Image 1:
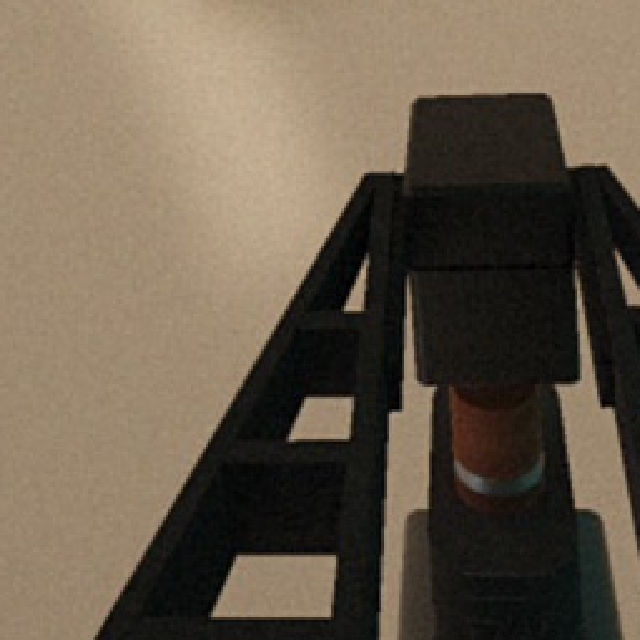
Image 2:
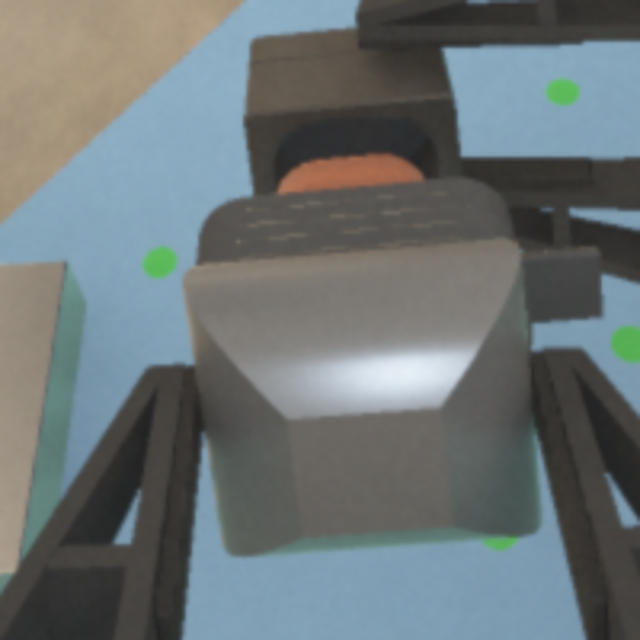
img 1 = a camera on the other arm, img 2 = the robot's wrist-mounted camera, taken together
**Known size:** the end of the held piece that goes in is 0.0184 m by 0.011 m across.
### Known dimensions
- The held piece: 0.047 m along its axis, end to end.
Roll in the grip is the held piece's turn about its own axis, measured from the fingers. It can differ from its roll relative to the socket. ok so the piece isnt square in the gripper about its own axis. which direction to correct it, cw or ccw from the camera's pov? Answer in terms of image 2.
cw
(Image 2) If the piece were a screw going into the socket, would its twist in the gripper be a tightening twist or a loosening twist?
It would be a loosening twist of 3 degrees.
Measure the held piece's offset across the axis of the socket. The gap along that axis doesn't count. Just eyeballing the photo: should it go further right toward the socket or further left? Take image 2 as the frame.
It should go further right.
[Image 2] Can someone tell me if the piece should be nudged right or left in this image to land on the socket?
It should be nudged right.
